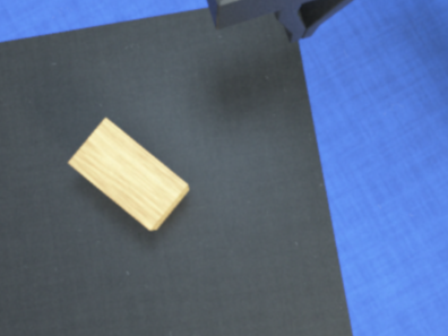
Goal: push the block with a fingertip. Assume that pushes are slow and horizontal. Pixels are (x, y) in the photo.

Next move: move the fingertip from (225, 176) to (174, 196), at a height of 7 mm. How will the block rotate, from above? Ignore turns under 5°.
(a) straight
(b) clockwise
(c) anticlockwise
b
